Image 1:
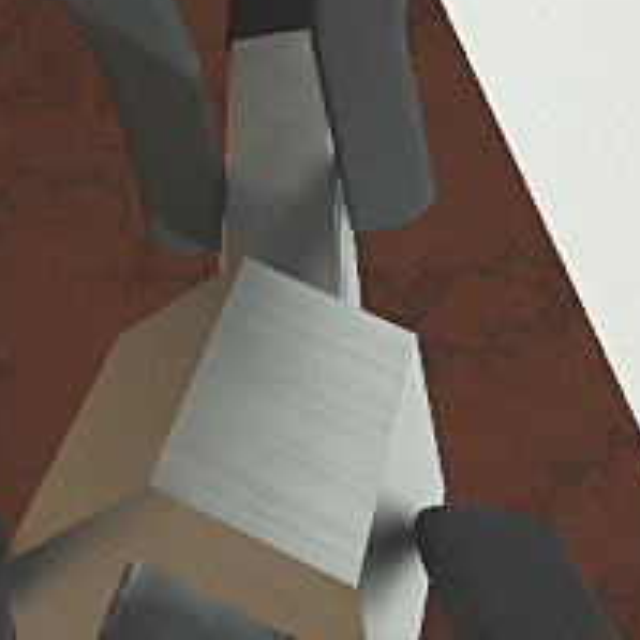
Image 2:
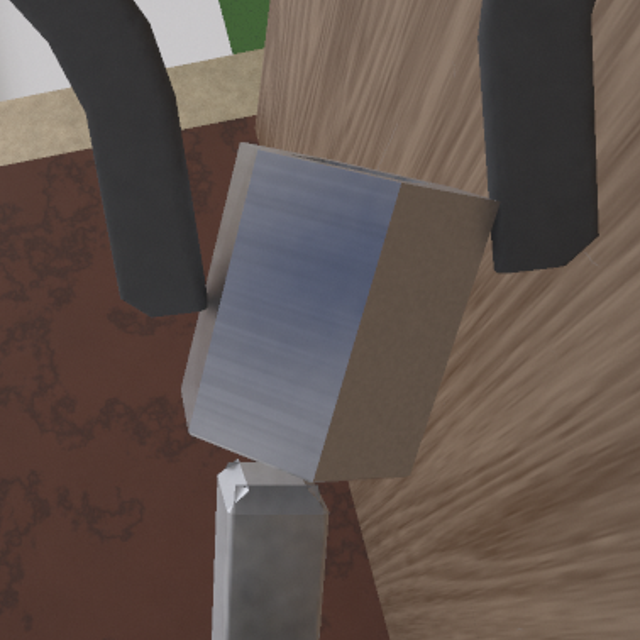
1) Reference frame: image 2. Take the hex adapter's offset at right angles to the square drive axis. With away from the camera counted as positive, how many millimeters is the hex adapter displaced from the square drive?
-4 mm
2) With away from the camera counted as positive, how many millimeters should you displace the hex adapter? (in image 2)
4 mm
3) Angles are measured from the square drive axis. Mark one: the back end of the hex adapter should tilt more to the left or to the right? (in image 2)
left
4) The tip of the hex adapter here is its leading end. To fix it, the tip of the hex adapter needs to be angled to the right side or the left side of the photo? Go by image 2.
It needs to be angled to the right side.
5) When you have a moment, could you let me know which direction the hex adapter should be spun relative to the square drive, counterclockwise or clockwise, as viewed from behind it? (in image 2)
Counterclockwise
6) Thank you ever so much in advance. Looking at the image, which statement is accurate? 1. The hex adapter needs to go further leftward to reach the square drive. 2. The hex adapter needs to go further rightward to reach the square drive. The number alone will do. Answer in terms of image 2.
1
